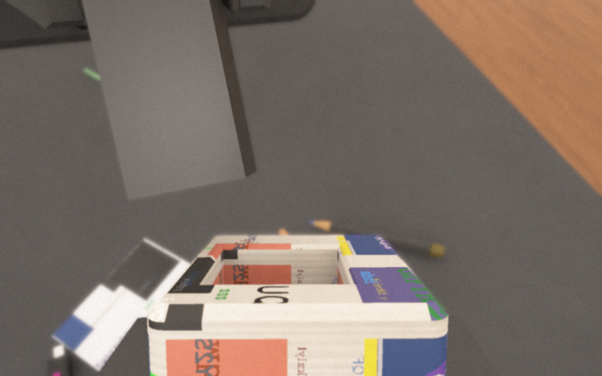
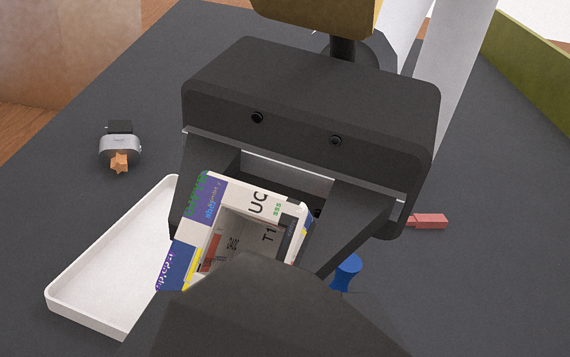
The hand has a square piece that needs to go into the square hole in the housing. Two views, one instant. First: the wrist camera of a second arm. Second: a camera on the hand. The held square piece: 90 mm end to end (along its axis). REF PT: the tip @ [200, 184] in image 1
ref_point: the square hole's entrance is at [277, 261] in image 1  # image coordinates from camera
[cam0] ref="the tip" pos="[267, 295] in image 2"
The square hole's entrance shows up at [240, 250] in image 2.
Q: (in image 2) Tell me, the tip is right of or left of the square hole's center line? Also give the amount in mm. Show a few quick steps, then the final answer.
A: Tip at [267, 295], square hole at [240, 250]
Gap along the axis ≈ 12.3 mm
Pushed straight in, it lands at [274, 292]
Its miss has a component of 35.1 px right
Scale that way ≈ 3.2 px/mm
Offset = 35.1 / 3.2 = 11.0 mm
Final answer: Right, 11.0 mm
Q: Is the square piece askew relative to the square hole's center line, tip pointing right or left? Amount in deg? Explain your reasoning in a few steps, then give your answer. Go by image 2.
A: Tip at [267, 295]
50 mm back along its center line: [267, 343]
If it were straight, that would be at [212, 315]
The difference has a component of 54.3 px right
At about 6.35 px/mm, that's 54.3 / 6.35 = 8.6 mm
Its rear end leans asin(8.6 / 50) = 10° that way, so its tip points left
Final answer: Left, 10 deg
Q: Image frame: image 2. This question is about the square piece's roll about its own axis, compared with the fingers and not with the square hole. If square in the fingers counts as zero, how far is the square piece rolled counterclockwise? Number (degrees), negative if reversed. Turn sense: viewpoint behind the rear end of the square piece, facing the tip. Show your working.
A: Across its tip, its midline runs from [234, 283] to [301, 307]
Square in the fingers, that would run from [231, 295] to [303, 295]
So it's rolled about 19° clockwise
Final answer: -19
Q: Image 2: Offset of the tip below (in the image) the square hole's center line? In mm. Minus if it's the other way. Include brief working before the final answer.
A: Tip at [267, 295], square hole at [240, 250]
Gap along the axis ≈ 12.3 mm
Pushed straight in, it lands at [274, 292]
Its miss has a component of 42.9 px down in the image
Scale that way ≈ 3.34 px/mm
Offset = 42.9 / 3.34 = 12.8 mm
Final answer: 12.8
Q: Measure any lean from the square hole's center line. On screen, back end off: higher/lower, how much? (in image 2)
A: Lower, 5°
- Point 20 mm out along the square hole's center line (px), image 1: [277, 142]
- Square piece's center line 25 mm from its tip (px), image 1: [171, 48]
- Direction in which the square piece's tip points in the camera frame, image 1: [0.19, 0.98, 0.09]
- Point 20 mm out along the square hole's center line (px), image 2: [222, 246]
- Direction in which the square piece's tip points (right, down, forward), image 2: [-0.04, 0.14, 0.99]
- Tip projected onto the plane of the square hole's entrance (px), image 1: [202, 249]
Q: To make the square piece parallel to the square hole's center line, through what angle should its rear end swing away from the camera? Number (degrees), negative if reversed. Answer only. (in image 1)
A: -3
